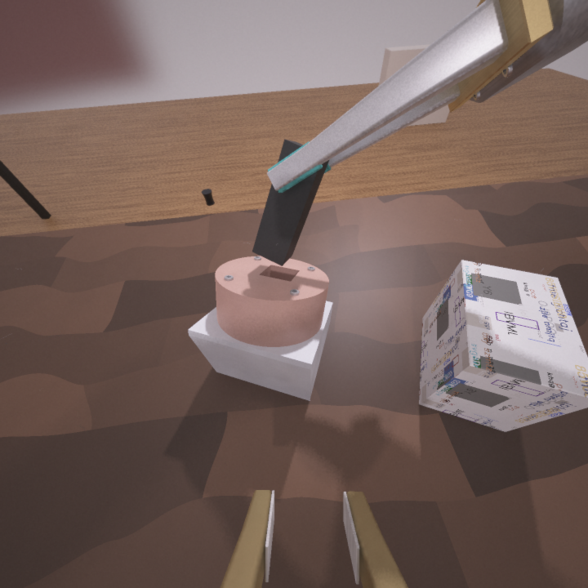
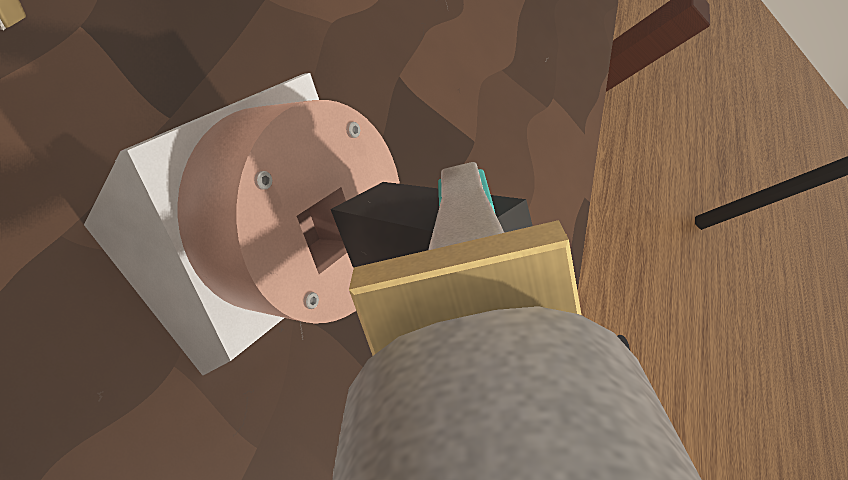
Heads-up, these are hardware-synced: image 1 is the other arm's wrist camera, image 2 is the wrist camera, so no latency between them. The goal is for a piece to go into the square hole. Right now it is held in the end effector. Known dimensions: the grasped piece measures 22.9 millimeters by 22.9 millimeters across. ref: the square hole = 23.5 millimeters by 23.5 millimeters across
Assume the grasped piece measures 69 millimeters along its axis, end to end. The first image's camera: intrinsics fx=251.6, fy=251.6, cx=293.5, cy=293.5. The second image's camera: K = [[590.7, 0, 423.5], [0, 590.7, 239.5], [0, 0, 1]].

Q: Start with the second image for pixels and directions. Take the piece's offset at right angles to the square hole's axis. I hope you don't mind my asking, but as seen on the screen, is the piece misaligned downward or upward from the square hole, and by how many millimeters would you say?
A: Upward, 3.0 mm
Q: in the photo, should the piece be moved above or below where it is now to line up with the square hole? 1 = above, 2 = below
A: 2
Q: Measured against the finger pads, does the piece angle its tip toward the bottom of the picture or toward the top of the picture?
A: down
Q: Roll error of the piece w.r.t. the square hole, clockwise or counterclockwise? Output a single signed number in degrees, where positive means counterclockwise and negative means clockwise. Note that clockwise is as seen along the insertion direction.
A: 0
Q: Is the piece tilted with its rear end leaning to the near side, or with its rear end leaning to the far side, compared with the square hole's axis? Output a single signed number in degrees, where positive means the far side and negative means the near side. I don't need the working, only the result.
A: -15
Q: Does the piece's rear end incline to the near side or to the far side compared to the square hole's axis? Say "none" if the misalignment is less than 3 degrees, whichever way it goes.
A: near side
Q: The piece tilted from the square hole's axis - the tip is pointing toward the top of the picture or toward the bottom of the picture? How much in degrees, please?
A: up, 5 degrees
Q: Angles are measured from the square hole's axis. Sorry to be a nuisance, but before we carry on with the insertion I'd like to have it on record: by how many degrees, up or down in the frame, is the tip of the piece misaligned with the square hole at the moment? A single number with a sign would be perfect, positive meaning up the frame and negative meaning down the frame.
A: +5°
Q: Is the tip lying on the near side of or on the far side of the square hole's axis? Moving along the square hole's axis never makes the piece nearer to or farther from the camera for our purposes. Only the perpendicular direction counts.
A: far side
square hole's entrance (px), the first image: x=280, y=272
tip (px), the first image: x=273, y=253
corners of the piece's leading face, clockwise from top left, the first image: x=252, y=251, x=265, y=242, x=292, y=255, x=282, y=266
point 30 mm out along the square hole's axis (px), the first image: x=283, y=231
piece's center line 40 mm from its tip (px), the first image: x=291, y=199
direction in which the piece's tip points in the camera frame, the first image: [-0.34, 0.78, 0.53]
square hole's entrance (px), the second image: x=330, y=230
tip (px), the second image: x=368, y=224
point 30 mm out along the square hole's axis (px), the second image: x=393, y=234
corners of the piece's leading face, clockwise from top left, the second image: x=330, y=209, x=383, y=181, x=402, y=238, x=352, y=267
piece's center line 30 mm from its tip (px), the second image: x=418, y=236
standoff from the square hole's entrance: 13.0 mm
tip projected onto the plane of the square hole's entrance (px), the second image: x=342, y=222
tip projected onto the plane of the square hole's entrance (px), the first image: x=272, y=270
